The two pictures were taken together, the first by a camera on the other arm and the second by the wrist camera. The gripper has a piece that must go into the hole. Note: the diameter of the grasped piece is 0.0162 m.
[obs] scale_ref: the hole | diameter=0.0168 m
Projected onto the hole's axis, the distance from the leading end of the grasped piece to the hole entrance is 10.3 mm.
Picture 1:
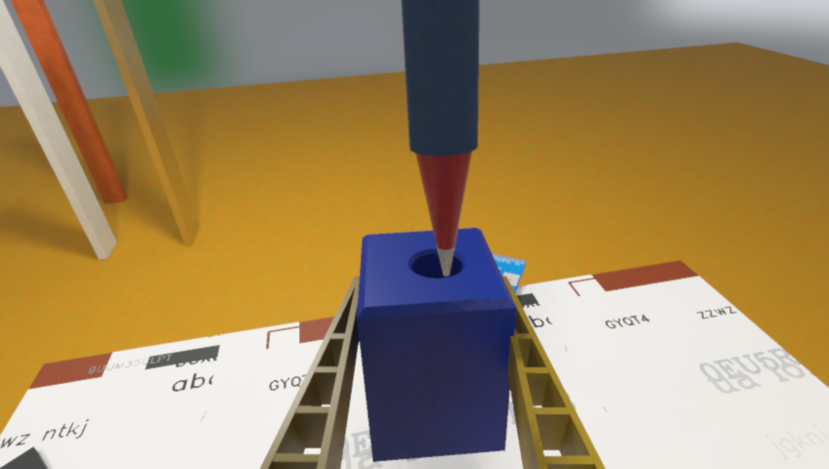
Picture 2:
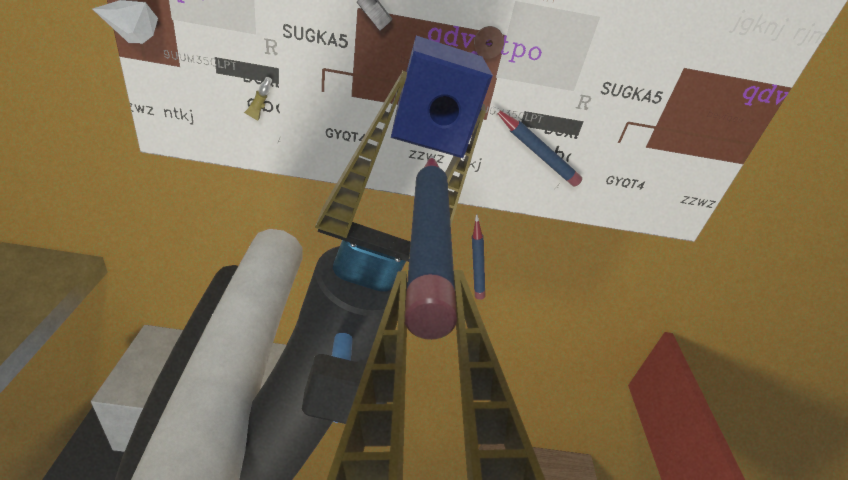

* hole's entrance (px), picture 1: (437, 262)
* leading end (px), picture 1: (446, 274)
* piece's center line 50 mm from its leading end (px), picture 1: (442, 82)
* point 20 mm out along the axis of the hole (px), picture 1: (436, 206)
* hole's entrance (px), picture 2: (444, 111)
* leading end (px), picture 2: (431, 156)
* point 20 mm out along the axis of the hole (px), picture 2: (445, 121)
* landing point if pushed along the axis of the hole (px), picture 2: (431, 150)
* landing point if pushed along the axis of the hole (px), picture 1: (446, 305)

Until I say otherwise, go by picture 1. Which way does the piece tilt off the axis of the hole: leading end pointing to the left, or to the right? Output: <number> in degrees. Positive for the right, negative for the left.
1

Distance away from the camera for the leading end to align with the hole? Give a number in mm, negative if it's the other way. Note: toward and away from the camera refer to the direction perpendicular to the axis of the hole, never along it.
24

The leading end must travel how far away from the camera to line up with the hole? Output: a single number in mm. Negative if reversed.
24

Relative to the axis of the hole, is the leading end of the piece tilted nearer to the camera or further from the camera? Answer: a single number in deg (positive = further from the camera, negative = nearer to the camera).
0
